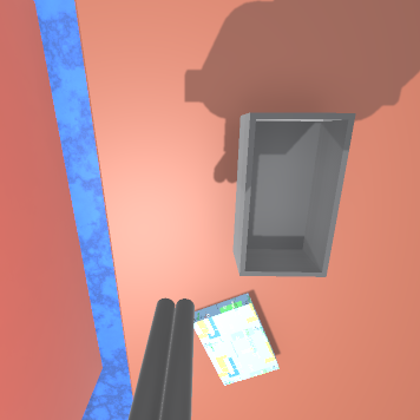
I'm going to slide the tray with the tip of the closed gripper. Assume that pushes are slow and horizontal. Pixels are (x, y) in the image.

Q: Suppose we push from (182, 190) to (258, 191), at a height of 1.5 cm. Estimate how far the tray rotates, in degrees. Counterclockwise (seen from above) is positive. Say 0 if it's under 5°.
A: 0
